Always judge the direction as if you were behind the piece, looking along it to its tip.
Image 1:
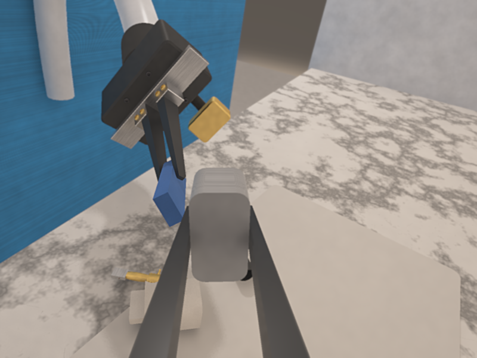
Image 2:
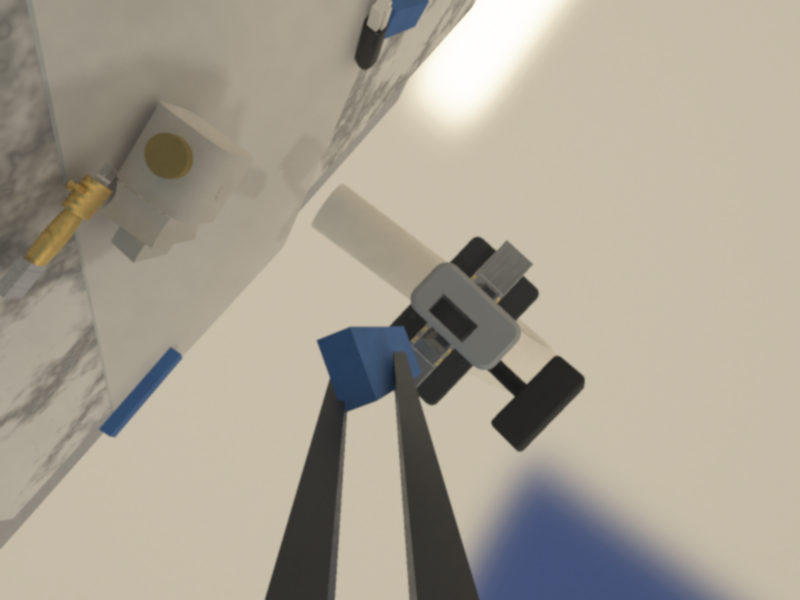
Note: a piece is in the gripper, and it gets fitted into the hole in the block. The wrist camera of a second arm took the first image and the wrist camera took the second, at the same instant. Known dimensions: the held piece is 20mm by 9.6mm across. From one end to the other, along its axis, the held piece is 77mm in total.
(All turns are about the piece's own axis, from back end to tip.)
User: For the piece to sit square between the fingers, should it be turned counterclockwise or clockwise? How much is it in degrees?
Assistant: clockwise, 21°
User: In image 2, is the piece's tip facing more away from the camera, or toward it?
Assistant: away
